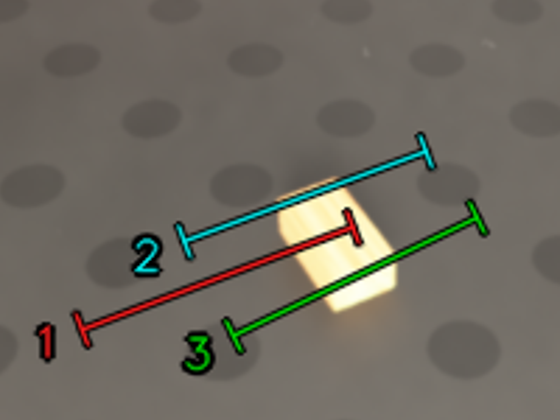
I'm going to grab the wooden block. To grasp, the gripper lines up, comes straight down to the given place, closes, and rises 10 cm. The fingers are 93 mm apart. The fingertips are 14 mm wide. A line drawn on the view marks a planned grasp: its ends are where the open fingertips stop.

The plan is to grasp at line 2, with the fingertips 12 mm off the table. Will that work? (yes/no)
yes
